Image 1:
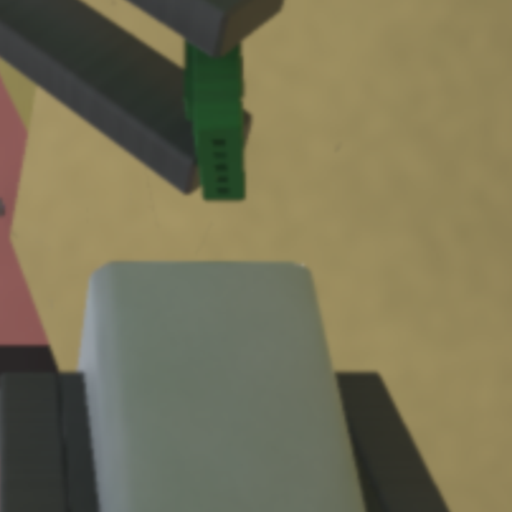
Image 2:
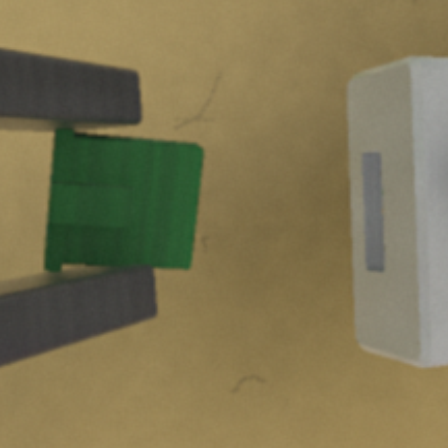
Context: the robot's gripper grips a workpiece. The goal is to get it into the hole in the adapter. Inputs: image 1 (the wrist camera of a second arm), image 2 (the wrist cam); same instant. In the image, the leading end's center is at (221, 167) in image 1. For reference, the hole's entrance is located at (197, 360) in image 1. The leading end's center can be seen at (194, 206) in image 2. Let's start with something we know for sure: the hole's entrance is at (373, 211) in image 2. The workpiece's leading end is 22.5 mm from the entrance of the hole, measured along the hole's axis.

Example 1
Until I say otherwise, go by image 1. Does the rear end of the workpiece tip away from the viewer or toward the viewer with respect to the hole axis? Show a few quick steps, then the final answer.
Leading end at (221, 167)
10 mm back along its center line: (219, 93)
If it were straight, that would be at (209, 98)
The difference has a component of 4.3 px toward the viewer
At about 5.56 px/mm, that's 4.3 / 5.56 = 0.8 mm
Its rear end leans asin(0.8 / 10) = 5° that way, so its leading end points away from the viewer
Final answer: toward
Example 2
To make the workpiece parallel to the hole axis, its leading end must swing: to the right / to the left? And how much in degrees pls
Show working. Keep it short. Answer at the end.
Leading end at (221, 167)
10 mm back along its center line: (219, 93)
If it were straight, that would be at (209, 98)
The difference has a component of 10.5 px to the right
At about 8.73 px/mm, that's 10.5 / 8.73 = 1.2 mm
Its rear end leans asin(1.2 / 10) = 7° that way, so its leading end points to the left
Final answer: right, 7°
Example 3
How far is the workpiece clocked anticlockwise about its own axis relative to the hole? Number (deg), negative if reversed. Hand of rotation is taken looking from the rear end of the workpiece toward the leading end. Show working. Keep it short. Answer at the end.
Across its leading end, its midline runs from (198, 168) to (244, 166)
Matched to the hole, that would run from (198, 165) to (243, 169)
So it's rolled about 12° clockwise
Final answer: -12
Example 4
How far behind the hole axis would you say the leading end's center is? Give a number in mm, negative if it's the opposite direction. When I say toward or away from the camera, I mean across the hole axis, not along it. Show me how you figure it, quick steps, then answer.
Image 1: leading end at (221, 167), hole at (197, 360)
Image 2: leading end at (194, 206), hole at (373, 211)
Let g be the gap along the axis, d the offset away from image 1's camera, and s the offset to the right in image 1
s ≈ 5.4 mm
In image 1 it looks 20.3 mm out along the axis: 0.89 g - 0.45 d + 0.01 s = 20.3
In image 2 it looks -1.6 mm across the axis (down is positive): 0.97 d - 0.25 s = -1.6
Solving: g = 22.6 mm, d = -0.3 mm
Final answer: -0.3
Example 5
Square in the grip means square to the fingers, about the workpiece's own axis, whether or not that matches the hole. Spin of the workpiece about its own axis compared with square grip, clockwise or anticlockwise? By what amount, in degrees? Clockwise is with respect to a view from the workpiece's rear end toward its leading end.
clockwise, 12°
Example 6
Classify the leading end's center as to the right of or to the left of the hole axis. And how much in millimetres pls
right, 5.4 mm
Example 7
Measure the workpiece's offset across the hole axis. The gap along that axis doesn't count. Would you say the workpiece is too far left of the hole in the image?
No
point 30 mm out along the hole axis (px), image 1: (166, 123)
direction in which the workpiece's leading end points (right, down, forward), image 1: [-0.08, 0.81, -0.57]
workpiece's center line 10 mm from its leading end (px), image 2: (112, 200)
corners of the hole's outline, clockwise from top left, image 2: (361, 152), (380, 150), (385, 272), (365, 270)
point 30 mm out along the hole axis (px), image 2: (145, 221)
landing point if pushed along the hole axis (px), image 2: (354, 200)
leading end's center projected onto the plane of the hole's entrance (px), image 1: (252, 352)
